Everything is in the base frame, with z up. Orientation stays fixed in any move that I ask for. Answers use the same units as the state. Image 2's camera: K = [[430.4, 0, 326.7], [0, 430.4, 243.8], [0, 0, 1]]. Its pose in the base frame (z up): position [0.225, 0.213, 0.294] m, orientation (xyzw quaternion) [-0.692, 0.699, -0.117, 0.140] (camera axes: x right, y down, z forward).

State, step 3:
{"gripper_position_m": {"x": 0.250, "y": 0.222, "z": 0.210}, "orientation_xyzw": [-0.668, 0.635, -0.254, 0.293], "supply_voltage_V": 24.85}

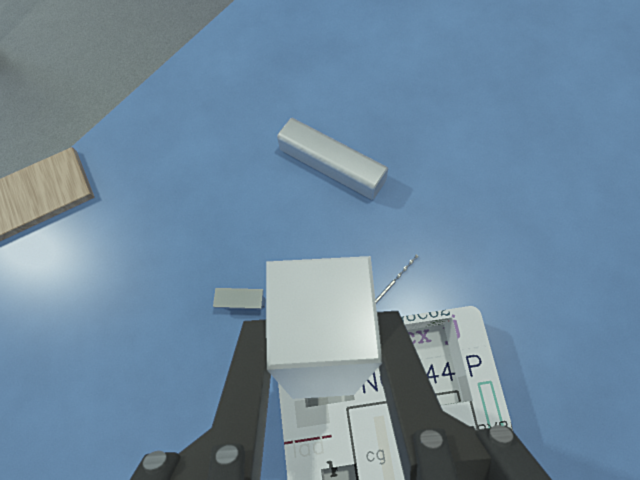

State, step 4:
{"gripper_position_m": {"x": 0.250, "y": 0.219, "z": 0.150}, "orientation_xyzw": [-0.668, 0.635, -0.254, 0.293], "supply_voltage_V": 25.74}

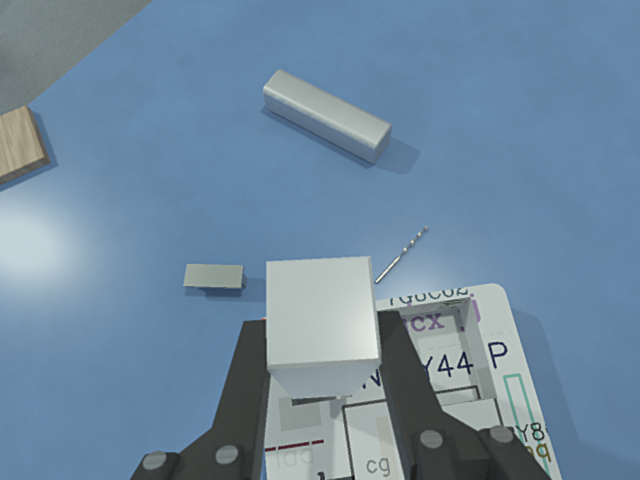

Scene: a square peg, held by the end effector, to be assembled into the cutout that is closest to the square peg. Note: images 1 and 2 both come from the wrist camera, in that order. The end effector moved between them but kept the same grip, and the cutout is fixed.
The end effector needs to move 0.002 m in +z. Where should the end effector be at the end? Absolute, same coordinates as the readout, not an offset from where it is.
{"x": 0.250, "y": 0.219, "z": 0.152}
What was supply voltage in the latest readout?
25.74 V
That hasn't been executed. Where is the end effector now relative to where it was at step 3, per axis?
{"x": 0.000, "y": -0.003, "z": -0.060}
